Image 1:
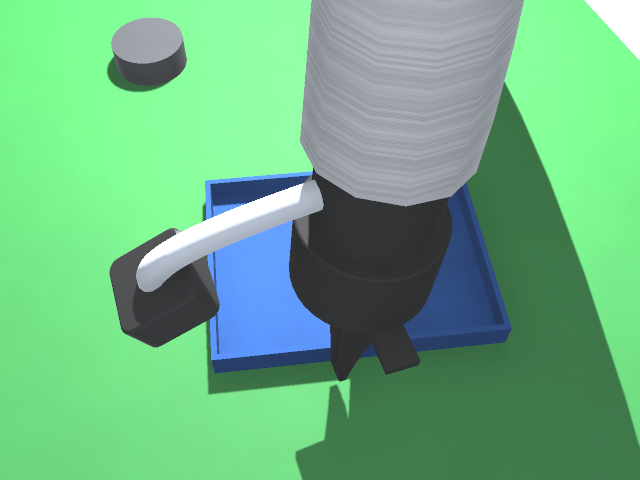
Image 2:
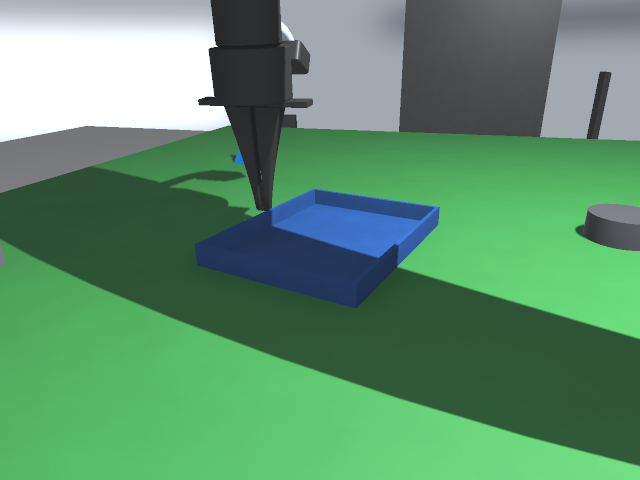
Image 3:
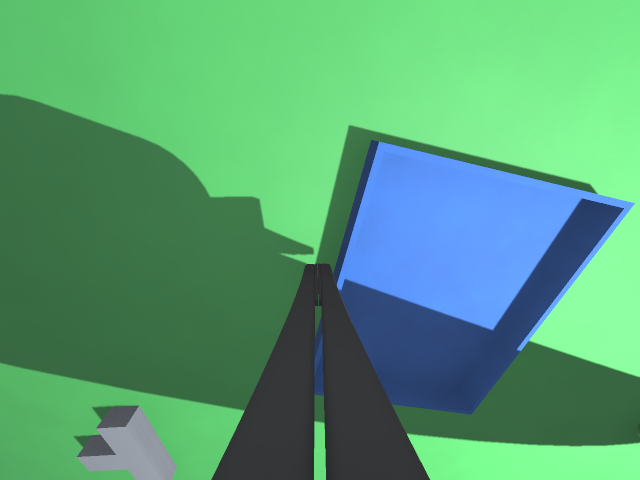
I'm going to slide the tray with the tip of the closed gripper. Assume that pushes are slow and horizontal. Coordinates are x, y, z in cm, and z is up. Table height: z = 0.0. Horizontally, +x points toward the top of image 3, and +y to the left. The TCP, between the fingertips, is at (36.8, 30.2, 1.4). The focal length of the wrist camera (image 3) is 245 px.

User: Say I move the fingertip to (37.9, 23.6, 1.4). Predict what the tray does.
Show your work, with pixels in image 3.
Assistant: The push goes from (317, 266) to (419, 252).
In image 3, it goes mostly right.
The center of mass is at (429, 302). Projected to the push's height, it's at (434, 310).
The push's line passes above the center of mass.
Pushing right, above the center of mass, turns it clockwise.
Answer: It slides, and turns clockwise by about 20° (seen from above).

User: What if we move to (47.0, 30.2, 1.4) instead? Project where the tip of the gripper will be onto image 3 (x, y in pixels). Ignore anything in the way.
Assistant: (317, 89)
